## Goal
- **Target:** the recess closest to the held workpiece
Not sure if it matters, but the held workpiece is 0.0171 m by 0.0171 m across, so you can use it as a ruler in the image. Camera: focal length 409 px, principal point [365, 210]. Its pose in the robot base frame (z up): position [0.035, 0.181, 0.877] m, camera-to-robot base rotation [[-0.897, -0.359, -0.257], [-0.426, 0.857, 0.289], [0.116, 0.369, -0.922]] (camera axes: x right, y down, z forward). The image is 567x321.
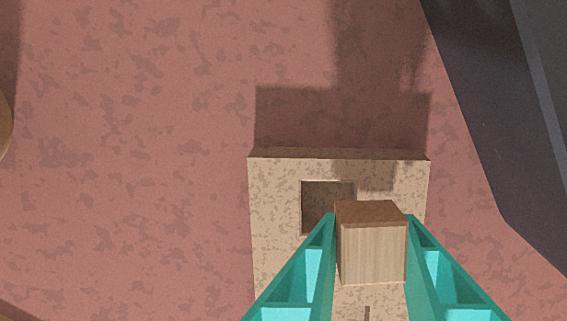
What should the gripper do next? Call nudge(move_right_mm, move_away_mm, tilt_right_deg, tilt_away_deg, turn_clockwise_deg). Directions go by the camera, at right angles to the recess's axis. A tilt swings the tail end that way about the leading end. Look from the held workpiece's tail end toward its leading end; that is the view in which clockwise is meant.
nudge(-9.1, -3.5, -3, 4, 2)
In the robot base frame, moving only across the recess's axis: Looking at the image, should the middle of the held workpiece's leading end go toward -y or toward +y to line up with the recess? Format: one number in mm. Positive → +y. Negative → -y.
2
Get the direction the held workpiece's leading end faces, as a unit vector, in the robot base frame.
[0.00, 0.09, -1.00]
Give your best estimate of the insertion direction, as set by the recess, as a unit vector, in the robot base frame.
[0.00, 0.00, -1.00]
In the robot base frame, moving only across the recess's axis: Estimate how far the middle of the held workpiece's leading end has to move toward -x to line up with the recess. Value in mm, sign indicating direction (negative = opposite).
-9
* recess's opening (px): [329, 208]
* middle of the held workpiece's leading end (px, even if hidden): [362, 226]
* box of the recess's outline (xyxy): [300, 181, 358, 233]
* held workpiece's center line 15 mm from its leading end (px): [370, 245]
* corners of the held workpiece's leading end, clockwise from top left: [337, 203], [387, 201], [386, 248], [337, 251]
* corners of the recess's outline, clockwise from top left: [300, 181], [358, 182], [355, 233], [301, 233]
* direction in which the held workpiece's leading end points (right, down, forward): [-0.16, -0.29, 0.94]
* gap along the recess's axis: 11 mm
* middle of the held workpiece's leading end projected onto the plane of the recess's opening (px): [358, 213]
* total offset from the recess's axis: 10 mm
